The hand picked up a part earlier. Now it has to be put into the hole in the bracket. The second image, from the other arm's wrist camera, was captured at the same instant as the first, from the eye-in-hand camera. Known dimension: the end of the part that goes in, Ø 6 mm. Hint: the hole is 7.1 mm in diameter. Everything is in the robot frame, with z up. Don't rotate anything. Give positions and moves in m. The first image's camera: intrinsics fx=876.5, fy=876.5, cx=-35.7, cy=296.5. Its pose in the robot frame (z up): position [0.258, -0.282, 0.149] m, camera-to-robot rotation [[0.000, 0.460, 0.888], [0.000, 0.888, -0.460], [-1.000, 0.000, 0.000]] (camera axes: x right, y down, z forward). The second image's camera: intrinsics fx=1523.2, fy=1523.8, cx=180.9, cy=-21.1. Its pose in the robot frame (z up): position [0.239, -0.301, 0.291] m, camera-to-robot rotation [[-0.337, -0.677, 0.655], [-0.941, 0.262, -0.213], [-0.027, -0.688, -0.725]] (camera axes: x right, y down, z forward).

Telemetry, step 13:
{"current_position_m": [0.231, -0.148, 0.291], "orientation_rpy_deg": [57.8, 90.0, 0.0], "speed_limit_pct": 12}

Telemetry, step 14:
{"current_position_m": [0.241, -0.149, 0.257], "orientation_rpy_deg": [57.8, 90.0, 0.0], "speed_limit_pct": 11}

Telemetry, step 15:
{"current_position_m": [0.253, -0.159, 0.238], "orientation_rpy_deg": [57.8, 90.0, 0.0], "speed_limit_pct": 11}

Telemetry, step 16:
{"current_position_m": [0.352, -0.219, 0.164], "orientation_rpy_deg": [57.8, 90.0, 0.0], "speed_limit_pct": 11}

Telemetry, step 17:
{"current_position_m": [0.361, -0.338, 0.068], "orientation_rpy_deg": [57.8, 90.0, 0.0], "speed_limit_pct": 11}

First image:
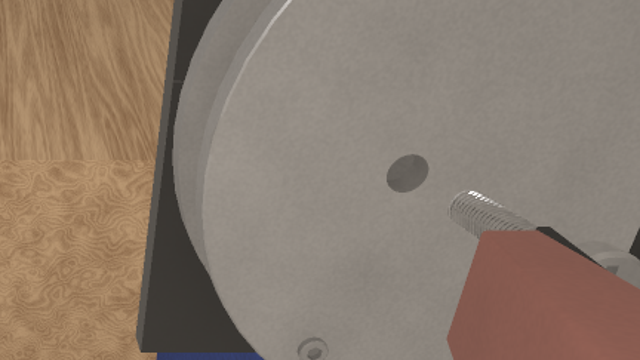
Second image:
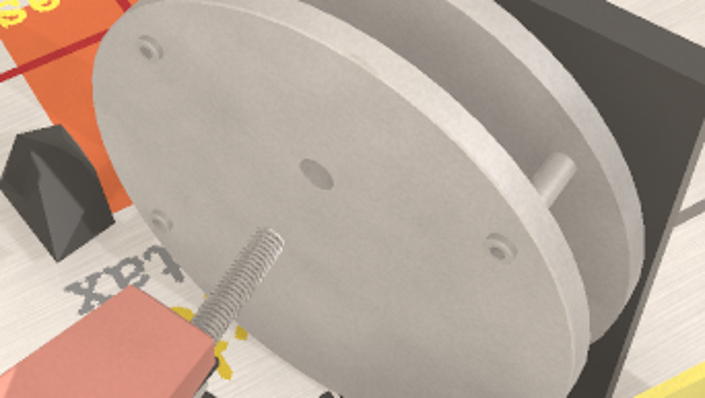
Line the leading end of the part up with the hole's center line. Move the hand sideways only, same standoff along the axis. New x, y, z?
[0.361, -0.338, 0.071]

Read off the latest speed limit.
11%
